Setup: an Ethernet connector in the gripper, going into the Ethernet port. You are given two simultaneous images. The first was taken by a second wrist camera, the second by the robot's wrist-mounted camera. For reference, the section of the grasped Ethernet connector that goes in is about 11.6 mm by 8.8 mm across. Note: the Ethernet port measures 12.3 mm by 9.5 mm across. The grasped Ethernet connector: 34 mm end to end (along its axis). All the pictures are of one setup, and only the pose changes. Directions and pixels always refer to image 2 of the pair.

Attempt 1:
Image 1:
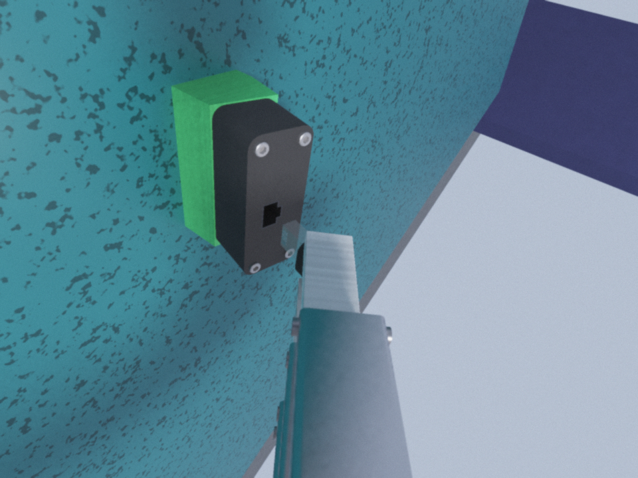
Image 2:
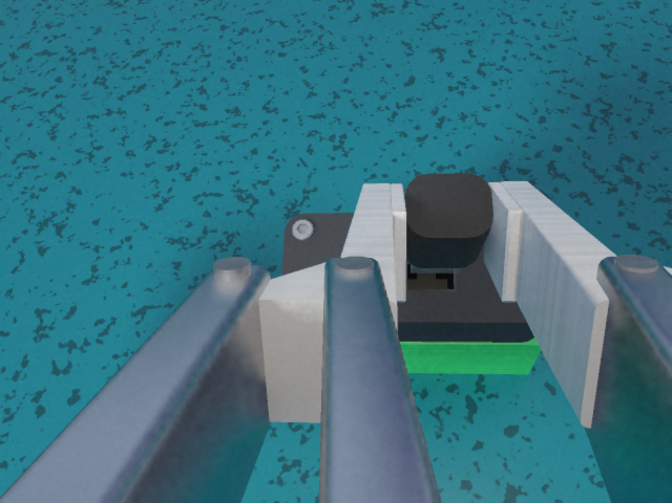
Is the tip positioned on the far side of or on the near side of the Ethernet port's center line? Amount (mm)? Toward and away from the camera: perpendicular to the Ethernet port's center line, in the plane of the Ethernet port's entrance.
0 mm

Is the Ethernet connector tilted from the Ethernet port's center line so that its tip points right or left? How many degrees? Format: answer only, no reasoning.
0°

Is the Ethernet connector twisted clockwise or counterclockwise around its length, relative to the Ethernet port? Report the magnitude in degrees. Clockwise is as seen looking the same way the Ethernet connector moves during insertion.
0°
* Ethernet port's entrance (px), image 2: (430, 276)
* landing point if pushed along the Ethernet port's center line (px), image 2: (430, 276)
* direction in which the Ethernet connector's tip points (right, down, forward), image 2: [0.09, 0.33, 0.94]

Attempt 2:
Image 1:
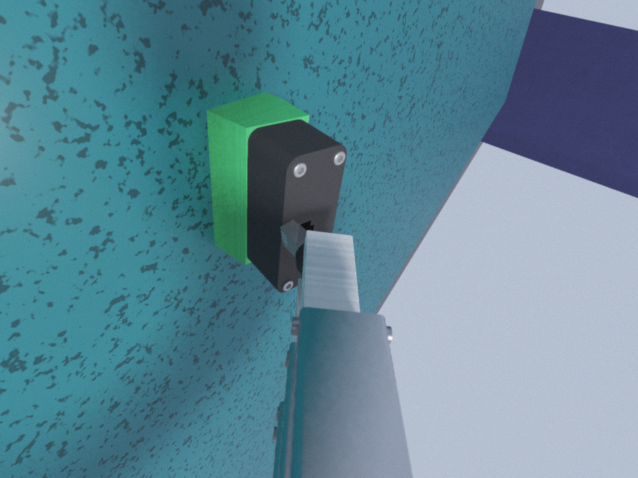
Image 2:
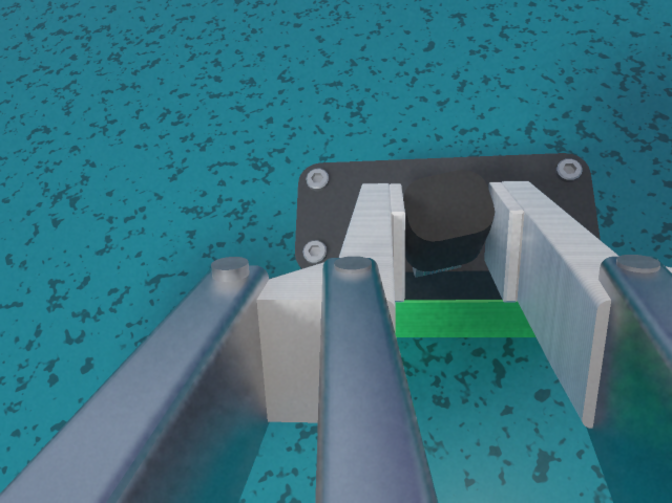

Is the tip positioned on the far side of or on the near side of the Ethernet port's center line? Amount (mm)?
near side, 11 mm

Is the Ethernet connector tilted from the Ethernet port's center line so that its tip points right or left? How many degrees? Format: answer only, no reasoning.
left, 2°

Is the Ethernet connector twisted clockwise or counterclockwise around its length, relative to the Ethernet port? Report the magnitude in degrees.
counterclockwise, 13°
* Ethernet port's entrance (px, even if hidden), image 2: (453, 223)
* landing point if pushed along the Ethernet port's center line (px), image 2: (434, 261)
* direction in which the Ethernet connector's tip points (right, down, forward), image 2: [0.09, 0.33, 0.94]

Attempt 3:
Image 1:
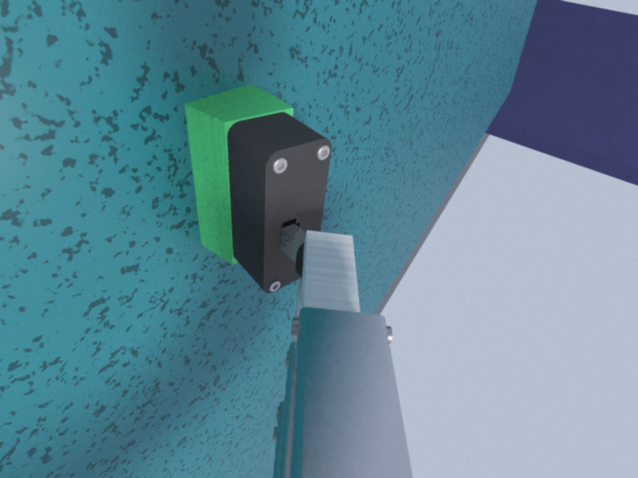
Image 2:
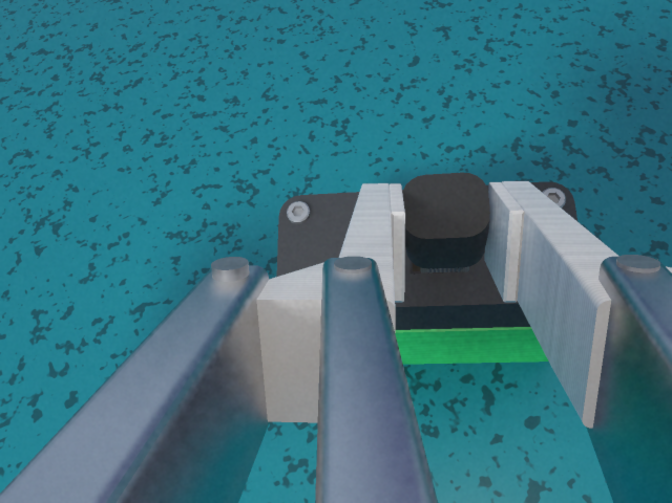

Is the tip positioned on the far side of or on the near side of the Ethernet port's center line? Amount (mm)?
near side, 1 mm

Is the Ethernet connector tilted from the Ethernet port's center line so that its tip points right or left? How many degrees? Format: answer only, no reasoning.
right, 3°

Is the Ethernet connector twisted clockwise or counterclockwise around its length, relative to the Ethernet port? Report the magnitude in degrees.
clockwise, 1°
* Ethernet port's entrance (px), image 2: (436, 256)
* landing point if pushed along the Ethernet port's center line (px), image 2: (444, 260)
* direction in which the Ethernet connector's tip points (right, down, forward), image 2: [0.18, 0.33, 0.93]
